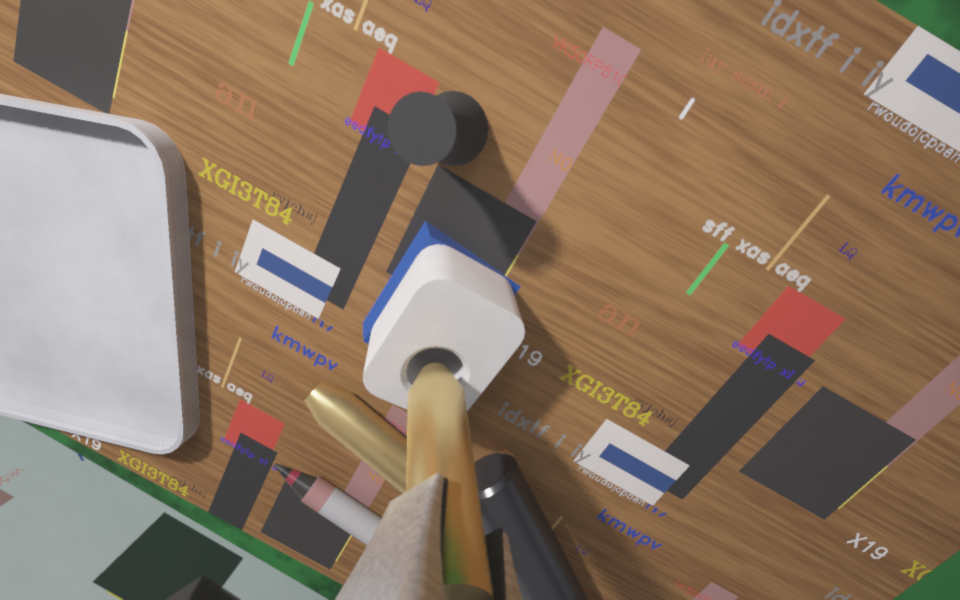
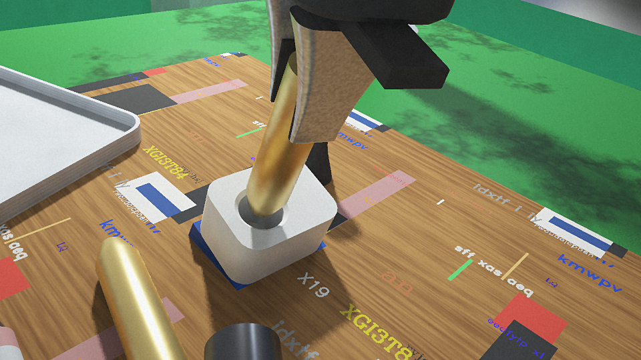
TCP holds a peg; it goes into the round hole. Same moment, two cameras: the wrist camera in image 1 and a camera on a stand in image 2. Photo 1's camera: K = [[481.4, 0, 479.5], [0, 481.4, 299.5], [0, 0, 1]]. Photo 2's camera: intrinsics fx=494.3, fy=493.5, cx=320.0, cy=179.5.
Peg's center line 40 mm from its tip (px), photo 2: [285, 147]
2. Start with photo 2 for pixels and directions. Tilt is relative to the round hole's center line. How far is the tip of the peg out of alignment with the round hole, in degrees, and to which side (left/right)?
2 degrees, left
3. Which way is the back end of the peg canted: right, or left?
It's canted right.
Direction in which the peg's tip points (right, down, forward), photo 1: [-0.12, -0.49, 0.86]
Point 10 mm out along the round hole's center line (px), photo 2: [266, 193]
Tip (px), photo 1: [434, 375]
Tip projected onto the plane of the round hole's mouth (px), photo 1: [434, 375]
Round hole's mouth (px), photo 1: [435, 375]
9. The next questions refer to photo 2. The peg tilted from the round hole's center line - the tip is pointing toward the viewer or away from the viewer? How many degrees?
Away, 1°
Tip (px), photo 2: [262, 207]
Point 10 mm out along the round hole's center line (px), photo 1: [435, 393]
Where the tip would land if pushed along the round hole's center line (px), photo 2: [261, 207]
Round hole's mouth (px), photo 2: [262, 207]
